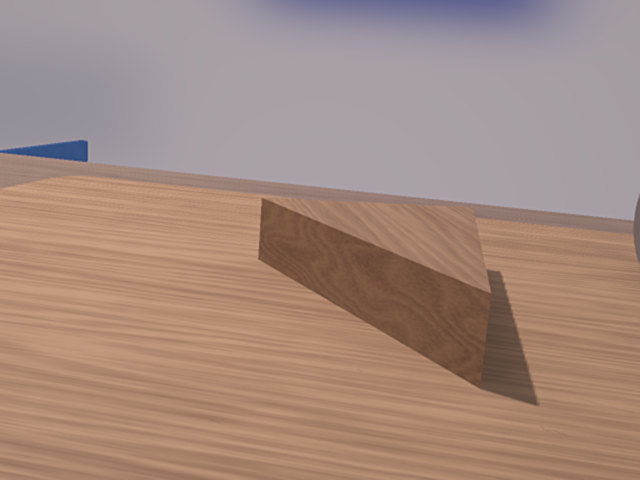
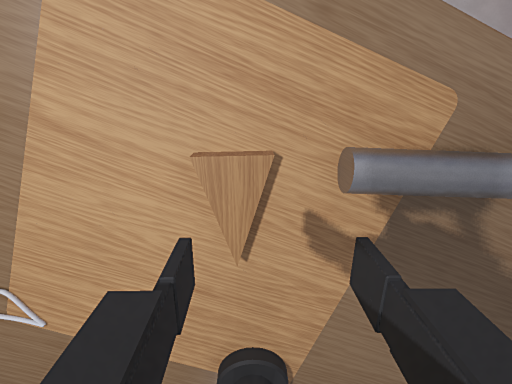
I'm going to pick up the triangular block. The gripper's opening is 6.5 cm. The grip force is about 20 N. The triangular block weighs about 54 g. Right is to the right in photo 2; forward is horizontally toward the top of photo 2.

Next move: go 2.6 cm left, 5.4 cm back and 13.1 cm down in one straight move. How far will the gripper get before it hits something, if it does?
All the way
